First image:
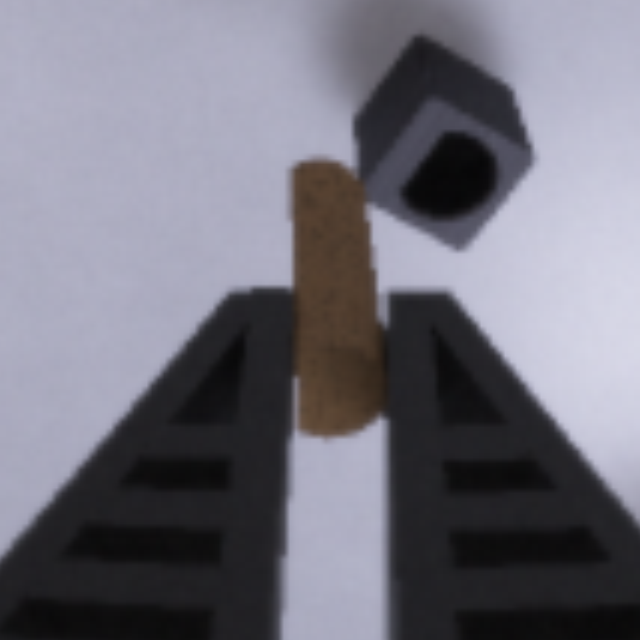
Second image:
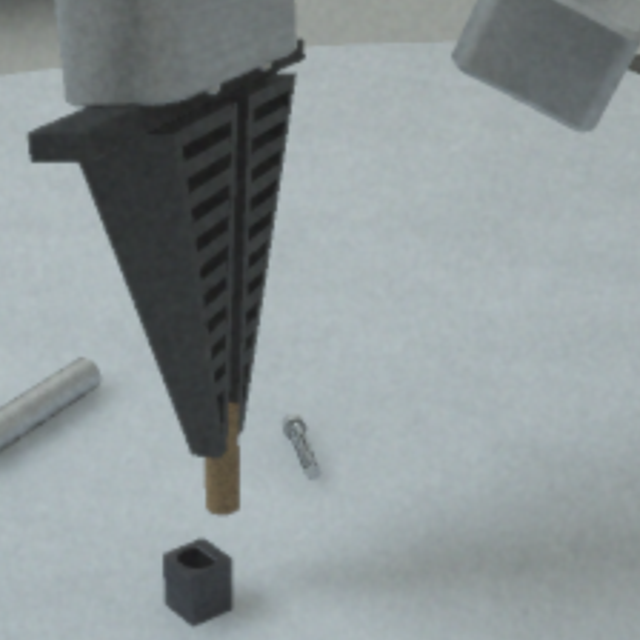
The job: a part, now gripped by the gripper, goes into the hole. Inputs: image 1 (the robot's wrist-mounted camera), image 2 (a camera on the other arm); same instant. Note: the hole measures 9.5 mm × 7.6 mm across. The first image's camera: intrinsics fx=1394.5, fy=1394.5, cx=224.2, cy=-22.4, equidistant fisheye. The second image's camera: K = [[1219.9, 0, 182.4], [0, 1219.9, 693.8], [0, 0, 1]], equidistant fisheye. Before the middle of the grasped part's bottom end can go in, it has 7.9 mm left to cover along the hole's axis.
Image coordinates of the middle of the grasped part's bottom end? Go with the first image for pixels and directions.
[318, 200]
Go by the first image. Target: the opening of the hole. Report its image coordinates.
[447, 177]
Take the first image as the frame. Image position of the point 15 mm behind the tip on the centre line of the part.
[324, 292]
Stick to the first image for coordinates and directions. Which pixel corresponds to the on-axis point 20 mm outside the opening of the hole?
[470, 290]
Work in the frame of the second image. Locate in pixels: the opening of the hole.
[197, 557]
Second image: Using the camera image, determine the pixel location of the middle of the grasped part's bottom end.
[223, 506]
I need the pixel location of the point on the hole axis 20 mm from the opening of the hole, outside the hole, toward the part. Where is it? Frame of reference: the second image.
[195, 488]
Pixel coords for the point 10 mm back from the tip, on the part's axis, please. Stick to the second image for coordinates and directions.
[222, 472]
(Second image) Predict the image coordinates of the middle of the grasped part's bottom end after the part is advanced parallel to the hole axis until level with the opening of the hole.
[223, 532]
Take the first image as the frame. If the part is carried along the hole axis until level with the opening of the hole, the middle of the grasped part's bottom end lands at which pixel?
[317, 159]
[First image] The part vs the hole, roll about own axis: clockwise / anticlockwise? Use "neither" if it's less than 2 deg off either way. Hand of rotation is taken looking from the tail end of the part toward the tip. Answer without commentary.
Anticlockwise
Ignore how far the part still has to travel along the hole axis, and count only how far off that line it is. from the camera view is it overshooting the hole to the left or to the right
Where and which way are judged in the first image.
to the left
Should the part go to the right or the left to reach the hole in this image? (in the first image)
The right
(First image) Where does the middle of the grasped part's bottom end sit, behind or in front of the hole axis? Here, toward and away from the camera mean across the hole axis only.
In front
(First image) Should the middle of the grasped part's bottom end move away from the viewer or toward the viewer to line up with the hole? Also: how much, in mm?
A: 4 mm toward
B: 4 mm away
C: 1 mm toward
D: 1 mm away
B
